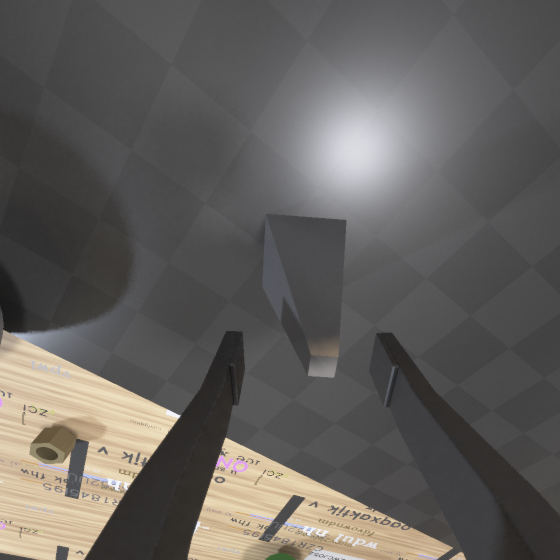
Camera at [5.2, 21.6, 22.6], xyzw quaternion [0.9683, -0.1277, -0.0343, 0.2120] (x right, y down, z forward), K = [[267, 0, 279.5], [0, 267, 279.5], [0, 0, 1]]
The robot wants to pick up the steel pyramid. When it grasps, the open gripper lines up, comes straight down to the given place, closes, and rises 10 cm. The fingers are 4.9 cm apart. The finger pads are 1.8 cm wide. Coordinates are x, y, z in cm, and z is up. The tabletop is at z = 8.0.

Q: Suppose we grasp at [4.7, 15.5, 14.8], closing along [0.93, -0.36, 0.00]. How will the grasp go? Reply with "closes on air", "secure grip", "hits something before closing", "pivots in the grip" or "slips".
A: secure grip
